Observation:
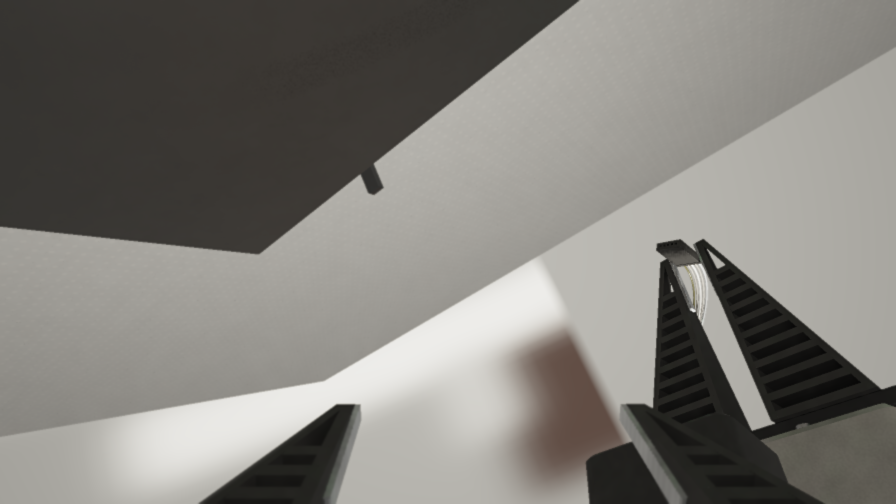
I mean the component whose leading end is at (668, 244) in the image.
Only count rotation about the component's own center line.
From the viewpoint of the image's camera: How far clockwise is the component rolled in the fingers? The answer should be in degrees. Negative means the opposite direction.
23
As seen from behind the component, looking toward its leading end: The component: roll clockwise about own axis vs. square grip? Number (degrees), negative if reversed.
-23
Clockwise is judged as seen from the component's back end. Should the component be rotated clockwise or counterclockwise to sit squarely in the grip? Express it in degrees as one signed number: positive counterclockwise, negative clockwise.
-23
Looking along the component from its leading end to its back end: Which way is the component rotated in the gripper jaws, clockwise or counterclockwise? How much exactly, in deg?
23° clockwise
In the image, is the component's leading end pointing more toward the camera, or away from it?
Toward
